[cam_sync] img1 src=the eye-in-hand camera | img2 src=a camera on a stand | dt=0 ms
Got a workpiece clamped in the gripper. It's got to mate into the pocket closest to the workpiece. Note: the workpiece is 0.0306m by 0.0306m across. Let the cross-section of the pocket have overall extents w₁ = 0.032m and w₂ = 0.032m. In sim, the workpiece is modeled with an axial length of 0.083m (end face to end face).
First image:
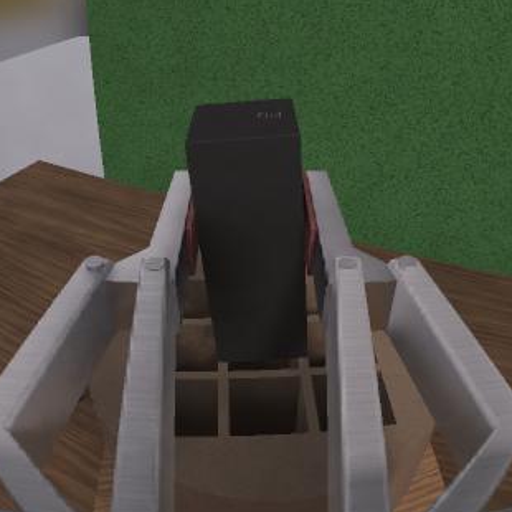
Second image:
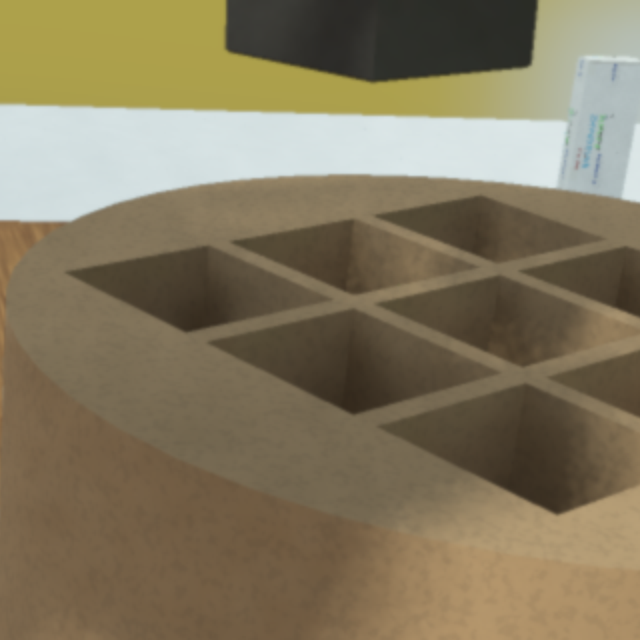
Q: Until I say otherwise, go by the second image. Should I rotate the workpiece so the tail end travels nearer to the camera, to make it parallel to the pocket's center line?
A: yes
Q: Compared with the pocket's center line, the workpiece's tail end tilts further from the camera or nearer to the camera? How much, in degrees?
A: further, 3°
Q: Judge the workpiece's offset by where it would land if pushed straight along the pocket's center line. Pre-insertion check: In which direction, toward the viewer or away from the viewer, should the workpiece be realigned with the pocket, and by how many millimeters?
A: Toward the viewer, 1.4 mm
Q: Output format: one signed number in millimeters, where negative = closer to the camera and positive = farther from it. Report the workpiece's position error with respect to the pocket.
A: 1.4
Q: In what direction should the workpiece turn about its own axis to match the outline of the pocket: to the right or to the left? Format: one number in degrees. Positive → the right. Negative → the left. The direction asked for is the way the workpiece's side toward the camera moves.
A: 2
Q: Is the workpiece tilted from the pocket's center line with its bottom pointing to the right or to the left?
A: right
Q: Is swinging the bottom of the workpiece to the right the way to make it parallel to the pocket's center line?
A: no
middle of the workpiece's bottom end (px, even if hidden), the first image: (262, 331)
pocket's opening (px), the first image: (266, 405)
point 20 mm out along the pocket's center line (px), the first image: (267, 374)
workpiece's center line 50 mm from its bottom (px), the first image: (251, 215)
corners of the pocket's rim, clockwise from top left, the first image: (228, 378), (300, 375), (309, 432), (229, 436)
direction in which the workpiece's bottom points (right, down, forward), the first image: [0.08, 0.91, 0.41]
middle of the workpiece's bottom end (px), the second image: (376, 60)
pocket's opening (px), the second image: (353, 357)
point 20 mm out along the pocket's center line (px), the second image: (369, 230)
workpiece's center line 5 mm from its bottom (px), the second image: (379, 24)
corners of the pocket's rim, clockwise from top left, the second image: (205, 342), (353, 308), (502, 373), (353, 415)
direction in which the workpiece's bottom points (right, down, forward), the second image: [-0.04, 0.93, 0.37]
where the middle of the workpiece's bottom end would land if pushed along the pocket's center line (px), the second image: (341, 352)
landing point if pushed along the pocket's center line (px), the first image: (261, 405)
